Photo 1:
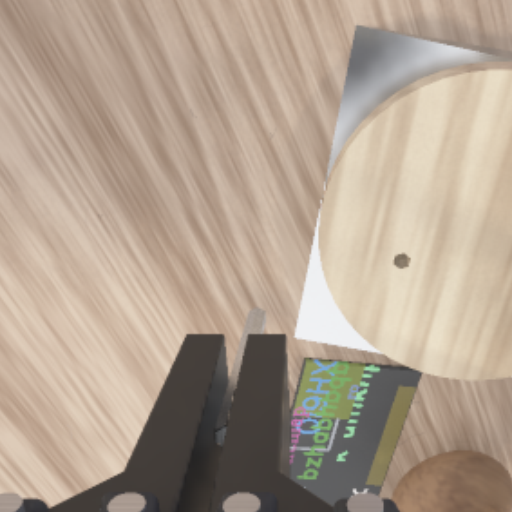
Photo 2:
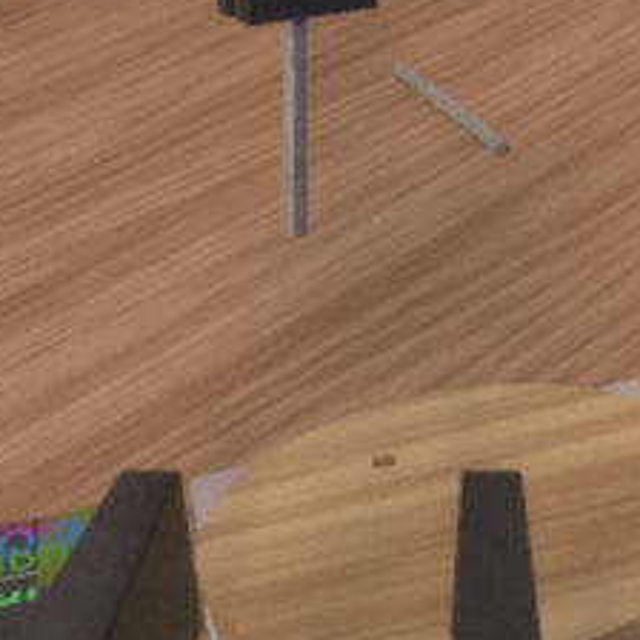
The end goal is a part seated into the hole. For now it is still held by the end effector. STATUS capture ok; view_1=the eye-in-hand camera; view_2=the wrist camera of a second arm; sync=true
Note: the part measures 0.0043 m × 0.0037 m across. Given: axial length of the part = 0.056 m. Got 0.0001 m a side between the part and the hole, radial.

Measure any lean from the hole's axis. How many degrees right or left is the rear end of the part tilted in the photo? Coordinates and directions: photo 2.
11° right.
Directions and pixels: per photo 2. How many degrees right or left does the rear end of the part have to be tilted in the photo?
11° left.
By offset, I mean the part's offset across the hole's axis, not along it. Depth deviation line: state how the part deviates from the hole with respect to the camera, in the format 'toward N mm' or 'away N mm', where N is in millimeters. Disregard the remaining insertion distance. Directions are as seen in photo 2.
away 31.9 mm
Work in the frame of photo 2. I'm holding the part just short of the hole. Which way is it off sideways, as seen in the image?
Left.
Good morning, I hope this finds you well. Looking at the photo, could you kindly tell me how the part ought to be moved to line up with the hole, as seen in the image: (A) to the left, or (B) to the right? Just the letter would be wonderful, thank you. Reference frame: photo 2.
B
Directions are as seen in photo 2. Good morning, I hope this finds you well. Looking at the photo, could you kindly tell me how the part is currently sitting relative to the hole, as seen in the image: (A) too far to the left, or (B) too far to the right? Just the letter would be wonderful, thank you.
A
